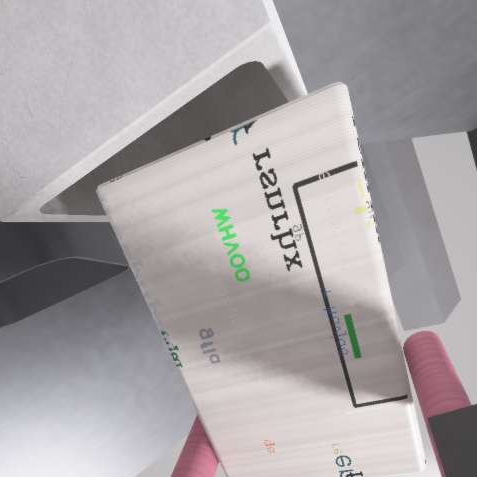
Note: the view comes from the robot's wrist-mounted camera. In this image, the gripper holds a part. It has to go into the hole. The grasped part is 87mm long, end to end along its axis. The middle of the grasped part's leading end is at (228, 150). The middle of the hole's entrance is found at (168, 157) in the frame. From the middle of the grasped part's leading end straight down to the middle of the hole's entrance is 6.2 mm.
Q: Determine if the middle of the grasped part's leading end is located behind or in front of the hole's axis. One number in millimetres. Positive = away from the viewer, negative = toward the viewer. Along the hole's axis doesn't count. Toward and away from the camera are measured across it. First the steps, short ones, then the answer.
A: Tip at (228, 150), hole at (168, 157)
Gap along the axis ≈ 6.2 mm
Pushed straight in, it lands at (215, 121)
Its miss has a component of 12.4 px toward the viewer
Scale that way ≈ 1.78 px/mm
Offset = 12.4 / 1.78 = 7.0 mm
Answer: -7.0
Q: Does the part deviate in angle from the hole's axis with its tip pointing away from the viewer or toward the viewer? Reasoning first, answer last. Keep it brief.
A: Tip at (228, 150)
50 mm back along its center line: (292, 348)
If it were straight, that would be at (315, 341)
The difference has a component of 2.3 px away from the viewer
At about 0.83 px/mm, that's 2.3 / 0.83 = 2.8 mm
Its back end leans asin(2.8 / 50) = 3° that way, so its tip points toward the viewer
Answer: Toward
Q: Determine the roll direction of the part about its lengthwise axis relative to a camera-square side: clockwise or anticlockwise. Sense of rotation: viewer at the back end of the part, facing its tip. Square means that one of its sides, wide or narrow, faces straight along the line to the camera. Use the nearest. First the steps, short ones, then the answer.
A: Across its tip, its midline runs from (130, 191) to (345, 101)
Square to the camera, that would run from (112, 186) to (342, 114)
So it's rolled about 17° anticlockwise
Answer: Anticlockwise
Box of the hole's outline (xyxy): [31, 53, 292, 216]
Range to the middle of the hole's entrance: 10.5 cm
